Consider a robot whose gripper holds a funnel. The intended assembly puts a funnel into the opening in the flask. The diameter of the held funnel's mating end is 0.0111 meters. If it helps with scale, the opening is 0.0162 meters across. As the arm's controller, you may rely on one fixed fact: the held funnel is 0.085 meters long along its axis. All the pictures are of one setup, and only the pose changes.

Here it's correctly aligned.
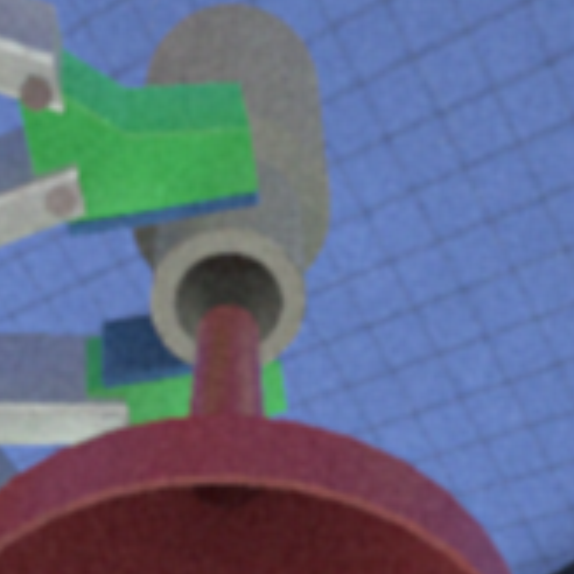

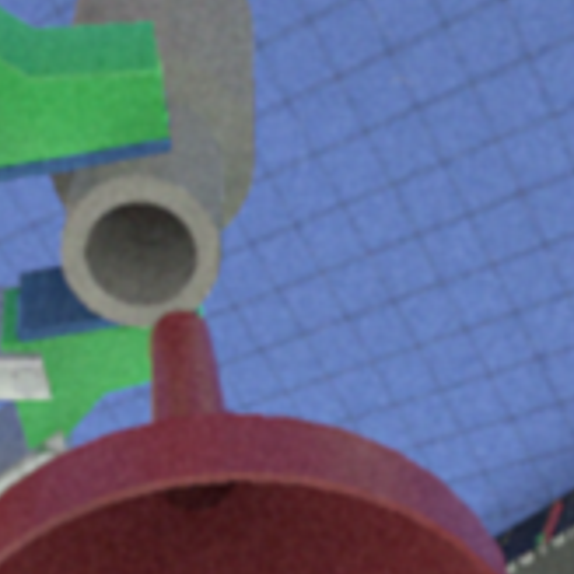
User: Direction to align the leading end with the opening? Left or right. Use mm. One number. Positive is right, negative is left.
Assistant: -6.5
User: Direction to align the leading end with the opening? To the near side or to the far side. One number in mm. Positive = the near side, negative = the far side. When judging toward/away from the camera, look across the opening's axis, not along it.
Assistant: 8.0
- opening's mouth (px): (141,255)

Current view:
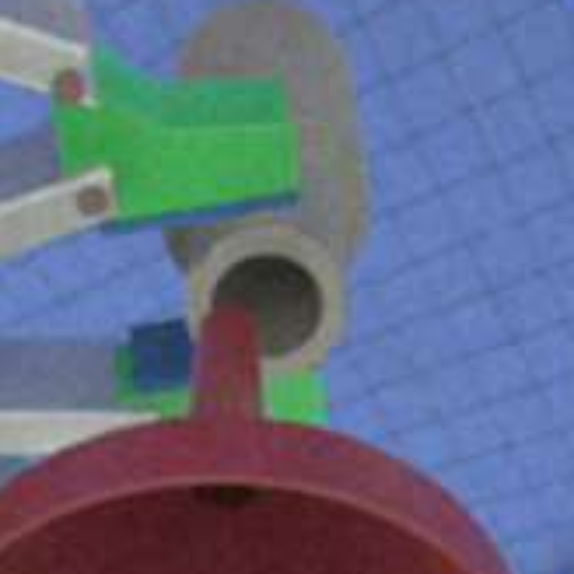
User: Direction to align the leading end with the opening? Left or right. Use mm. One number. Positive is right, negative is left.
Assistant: 5.5
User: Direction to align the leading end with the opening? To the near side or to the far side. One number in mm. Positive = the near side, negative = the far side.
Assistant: 4.0
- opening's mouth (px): (266,307)

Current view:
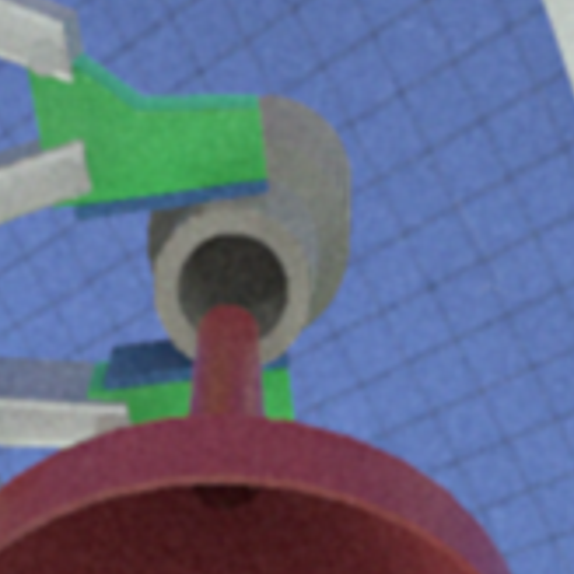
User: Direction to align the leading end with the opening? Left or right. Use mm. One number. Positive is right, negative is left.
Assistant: 0.4
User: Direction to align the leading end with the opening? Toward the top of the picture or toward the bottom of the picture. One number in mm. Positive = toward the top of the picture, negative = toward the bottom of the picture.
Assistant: 5.4
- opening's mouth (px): (232,290)
